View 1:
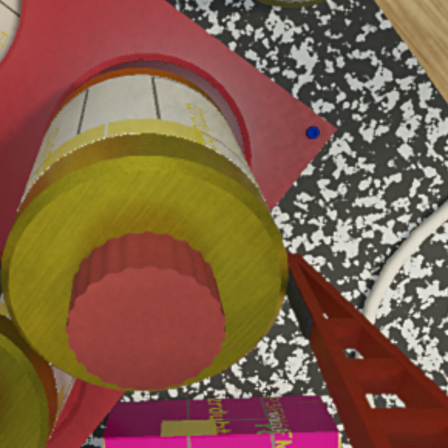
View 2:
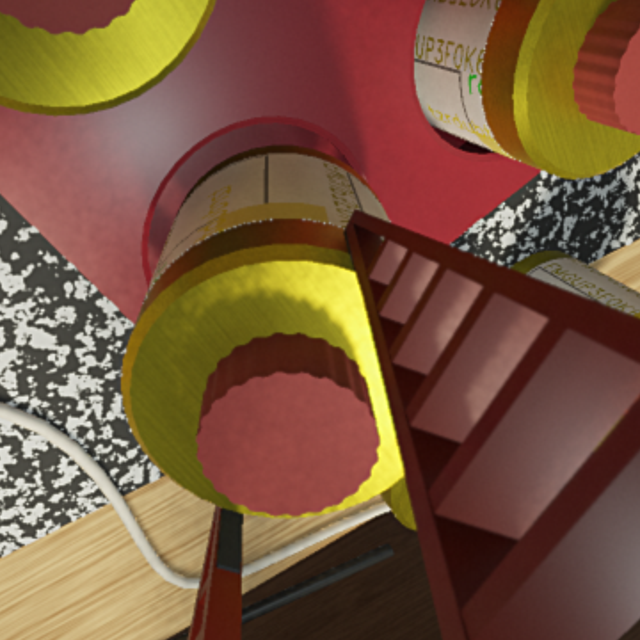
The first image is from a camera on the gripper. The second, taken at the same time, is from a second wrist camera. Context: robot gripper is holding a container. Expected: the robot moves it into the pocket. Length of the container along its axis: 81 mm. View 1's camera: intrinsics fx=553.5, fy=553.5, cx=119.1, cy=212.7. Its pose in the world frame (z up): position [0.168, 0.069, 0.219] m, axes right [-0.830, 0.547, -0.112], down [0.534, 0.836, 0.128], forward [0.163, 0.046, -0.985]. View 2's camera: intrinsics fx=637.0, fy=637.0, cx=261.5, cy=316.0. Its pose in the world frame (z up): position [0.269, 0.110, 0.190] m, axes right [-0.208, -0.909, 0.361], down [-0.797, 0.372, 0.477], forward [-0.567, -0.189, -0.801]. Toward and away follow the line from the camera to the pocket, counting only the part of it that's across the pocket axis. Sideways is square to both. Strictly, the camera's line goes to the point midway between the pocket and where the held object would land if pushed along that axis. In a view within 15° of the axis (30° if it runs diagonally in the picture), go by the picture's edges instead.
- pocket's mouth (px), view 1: (143, 161)
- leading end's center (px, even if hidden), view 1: (137, 160)
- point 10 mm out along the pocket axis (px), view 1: (141, 162)
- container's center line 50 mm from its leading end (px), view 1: (141, 244)
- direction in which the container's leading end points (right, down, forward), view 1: [0.01, -0.48, 0.88]
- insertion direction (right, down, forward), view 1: [0.11, -0.13, 0.99]
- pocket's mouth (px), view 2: (263, 241)
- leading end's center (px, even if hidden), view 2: (280, 252)
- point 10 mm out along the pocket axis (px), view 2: (276, 255)
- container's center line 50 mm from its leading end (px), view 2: (284, 348)
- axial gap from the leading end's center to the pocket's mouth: 10.5 mm
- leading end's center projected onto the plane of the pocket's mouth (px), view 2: (266, 238)
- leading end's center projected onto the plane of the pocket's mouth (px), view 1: (140, 159)
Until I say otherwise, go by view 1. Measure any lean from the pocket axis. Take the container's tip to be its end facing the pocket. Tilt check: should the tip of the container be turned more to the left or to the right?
right
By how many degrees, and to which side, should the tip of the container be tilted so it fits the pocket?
5° to the right
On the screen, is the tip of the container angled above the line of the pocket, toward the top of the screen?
Yes
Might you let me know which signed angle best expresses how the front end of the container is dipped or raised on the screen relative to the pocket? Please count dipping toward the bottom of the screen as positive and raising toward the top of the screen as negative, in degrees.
-21°
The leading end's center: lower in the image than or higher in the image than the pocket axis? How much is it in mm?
higher, 0.5 mm
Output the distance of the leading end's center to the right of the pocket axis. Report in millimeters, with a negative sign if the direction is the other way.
-1.2
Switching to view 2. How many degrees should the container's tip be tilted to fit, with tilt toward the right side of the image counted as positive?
-15°
